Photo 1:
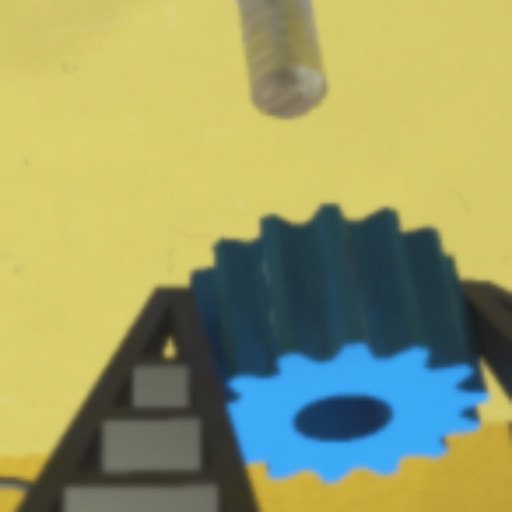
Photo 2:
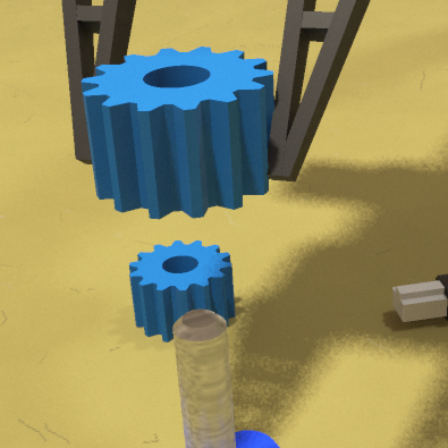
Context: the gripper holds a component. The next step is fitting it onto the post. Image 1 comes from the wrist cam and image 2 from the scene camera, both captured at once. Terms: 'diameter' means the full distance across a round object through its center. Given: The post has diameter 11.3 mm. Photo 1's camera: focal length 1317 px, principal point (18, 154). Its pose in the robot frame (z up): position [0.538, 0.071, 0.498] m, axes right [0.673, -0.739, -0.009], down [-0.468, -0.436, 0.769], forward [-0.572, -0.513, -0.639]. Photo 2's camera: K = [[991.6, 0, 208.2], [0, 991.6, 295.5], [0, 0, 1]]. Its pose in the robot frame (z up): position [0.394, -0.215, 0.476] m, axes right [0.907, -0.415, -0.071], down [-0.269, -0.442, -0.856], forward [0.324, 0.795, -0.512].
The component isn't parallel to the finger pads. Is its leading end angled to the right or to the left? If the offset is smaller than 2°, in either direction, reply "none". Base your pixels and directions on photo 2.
none
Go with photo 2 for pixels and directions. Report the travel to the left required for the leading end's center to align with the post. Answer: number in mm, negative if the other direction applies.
-0.2
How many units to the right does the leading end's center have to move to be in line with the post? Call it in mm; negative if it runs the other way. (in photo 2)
+0.2
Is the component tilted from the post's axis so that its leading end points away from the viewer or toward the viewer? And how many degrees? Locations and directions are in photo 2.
0°
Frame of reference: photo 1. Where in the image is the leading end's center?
(319, 283)
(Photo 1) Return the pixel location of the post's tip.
(290, 102)
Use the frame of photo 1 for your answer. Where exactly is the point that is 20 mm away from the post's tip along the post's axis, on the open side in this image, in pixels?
(308, 211)
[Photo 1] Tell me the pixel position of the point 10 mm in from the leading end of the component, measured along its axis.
(330, 348)
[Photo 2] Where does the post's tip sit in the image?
(199, 318)
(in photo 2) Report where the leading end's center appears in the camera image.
(185, 178)
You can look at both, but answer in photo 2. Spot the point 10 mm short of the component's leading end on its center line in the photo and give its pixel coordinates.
(181, 128)
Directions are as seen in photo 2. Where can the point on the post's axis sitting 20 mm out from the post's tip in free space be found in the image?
(191, 232)
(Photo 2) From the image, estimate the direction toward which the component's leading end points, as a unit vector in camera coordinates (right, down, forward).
[0.07, 0.85, 0.52]
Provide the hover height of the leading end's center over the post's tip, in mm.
31.6
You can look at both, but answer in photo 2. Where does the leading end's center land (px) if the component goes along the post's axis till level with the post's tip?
(198, 318)
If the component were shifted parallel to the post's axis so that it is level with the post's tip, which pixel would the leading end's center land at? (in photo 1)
(289, 104)
